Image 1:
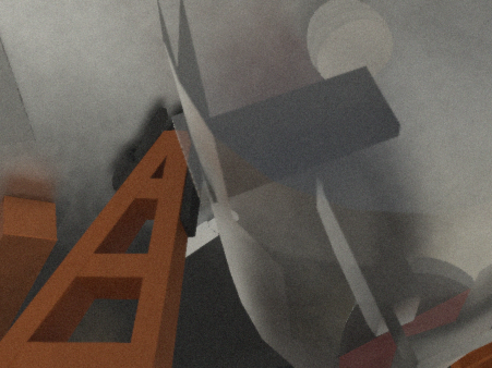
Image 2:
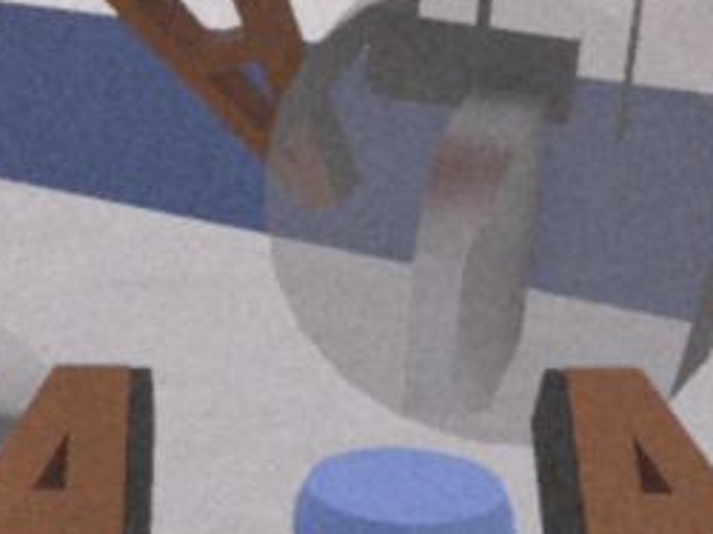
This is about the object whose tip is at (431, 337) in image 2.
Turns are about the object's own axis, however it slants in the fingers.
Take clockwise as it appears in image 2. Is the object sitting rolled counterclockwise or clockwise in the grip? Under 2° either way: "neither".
Clockwise
